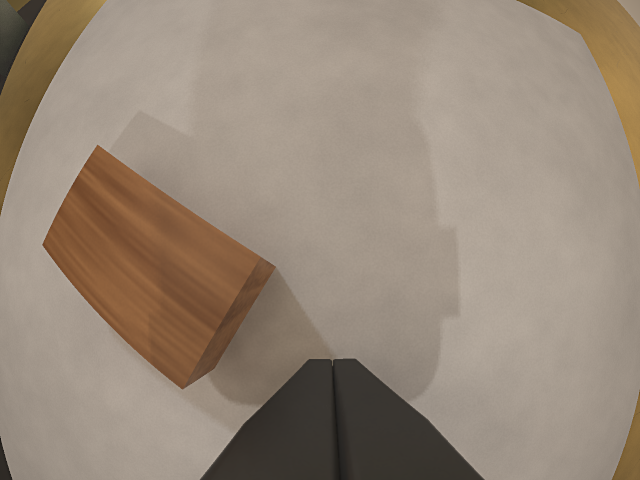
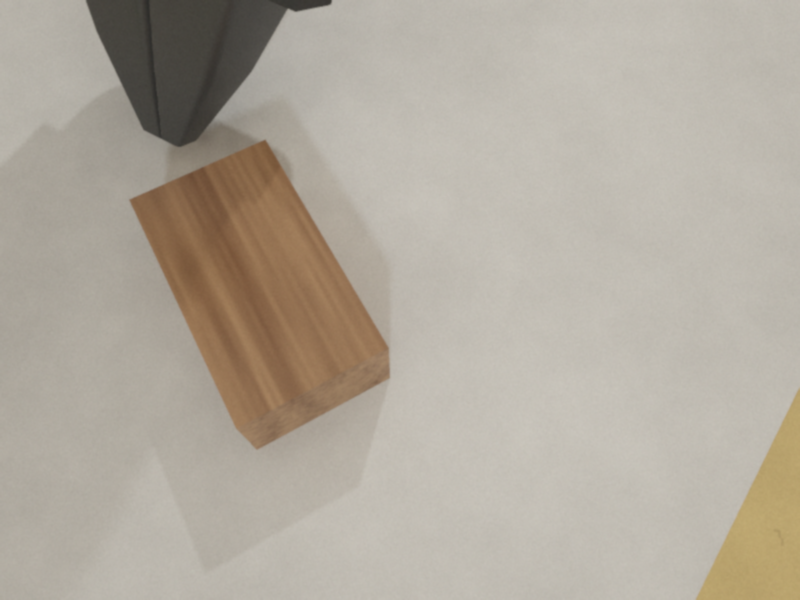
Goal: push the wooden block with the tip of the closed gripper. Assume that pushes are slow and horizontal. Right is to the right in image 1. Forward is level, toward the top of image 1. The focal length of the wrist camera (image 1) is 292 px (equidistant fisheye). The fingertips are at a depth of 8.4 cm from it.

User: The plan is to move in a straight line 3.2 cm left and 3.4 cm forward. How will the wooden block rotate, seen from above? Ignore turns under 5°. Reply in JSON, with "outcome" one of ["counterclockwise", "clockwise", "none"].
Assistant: {"outcome": "counterclockwise"}

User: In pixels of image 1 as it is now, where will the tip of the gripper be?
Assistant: (230, 259)

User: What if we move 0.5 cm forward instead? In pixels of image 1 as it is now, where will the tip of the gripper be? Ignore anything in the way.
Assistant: (331, 352)

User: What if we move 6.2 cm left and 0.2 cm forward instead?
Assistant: (150, 347)

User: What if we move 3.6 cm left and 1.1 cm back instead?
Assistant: (219, 394)
